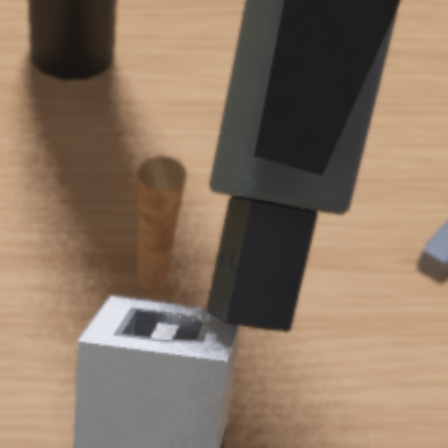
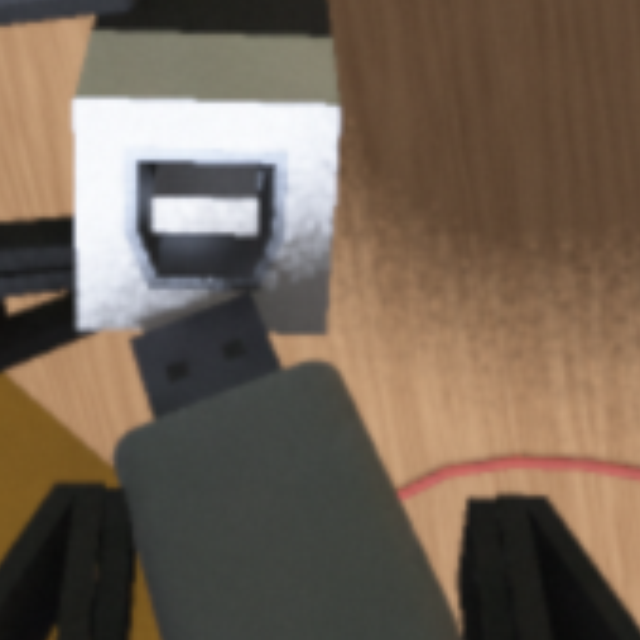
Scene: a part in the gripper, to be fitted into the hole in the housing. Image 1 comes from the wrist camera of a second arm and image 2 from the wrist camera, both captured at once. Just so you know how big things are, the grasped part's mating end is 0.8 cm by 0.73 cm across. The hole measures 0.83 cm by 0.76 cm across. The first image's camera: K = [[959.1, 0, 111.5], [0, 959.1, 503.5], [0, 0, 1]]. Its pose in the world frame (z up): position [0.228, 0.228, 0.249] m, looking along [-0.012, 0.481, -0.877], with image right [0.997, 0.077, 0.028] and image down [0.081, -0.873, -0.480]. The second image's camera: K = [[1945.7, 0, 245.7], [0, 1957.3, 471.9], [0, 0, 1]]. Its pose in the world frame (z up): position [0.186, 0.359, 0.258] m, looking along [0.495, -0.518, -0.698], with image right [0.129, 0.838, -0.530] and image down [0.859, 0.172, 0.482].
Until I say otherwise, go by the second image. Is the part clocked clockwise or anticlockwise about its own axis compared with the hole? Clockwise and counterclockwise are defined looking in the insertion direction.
anticlockwise
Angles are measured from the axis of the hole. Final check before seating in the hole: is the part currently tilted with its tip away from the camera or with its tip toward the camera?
It is tilted with its tip 4° toward the camera.
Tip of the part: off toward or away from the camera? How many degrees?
Toward, 4°
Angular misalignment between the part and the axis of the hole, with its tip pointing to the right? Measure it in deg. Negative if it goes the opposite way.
-12
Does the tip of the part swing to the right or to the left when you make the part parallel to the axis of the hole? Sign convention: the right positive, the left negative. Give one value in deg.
+12
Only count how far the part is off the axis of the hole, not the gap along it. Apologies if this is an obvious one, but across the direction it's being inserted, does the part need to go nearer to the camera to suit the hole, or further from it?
nearer
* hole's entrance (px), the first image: [164, 326]
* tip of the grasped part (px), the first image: [248, 323]
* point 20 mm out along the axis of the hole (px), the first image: [183, 124]
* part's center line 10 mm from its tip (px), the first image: [270, 223]
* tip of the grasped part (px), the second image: [207, 359]
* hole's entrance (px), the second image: [204, 220]
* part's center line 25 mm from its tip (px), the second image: [297, 605]
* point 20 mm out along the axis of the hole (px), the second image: [195, 371]
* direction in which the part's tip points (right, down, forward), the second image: [-0.20, -0.55, 0.81]
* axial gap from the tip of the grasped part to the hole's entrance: 1.4 mm
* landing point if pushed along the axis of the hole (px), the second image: [207, 349]
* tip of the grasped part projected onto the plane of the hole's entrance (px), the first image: [246, 336]
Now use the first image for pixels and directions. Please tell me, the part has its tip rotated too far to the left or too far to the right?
Too far to the left.
